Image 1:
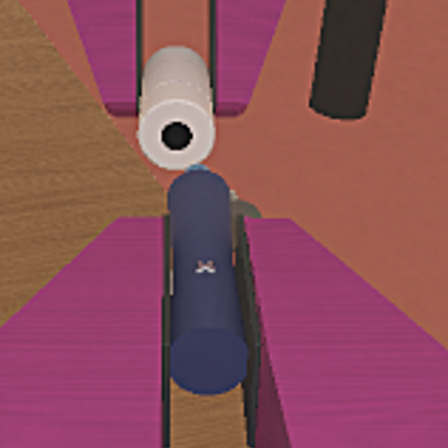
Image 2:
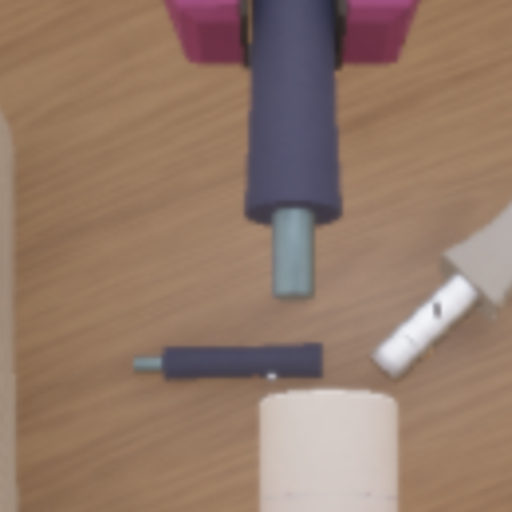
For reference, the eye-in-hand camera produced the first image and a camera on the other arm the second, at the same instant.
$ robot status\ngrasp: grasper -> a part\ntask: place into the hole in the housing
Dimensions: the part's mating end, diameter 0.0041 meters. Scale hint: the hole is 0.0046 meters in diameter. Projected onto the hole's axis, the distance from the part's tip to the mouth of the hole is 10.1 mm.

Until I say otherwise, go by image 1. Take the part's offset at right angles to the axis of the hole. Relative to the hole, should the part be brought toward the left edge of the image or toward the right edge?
It should be brought toward the left edge.
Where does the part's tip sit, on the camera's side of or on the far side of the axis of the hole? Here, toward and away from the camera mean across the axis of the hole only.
far side
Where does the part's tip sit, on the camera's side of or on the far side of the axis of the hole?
far side
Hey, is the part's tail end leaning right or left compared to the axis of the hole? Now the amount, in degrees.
0 degrees
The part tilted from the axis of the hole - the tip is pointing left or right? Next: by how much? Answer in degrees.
0 degrees
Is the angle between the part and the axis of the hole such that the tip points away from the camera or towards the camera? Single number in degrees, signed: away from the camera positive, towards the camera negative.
0
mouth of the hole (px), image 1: x=176, y=136
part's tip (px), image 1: x=197, y=175
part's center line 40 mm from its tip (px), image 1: x=206, y=319
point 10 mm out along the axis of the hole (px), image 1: x=177, y=161
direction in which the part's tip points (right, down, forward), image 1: [-0.01, -0.55, 0.83]
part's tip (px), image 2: x=293, y=297
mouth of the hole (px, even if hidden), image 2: x=328, y=400
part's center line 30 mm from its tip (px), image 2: x=292, y=5
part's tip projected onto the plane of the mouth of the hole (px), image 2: x=293, y=403
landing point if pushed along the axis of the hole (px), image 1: x=196, y=148
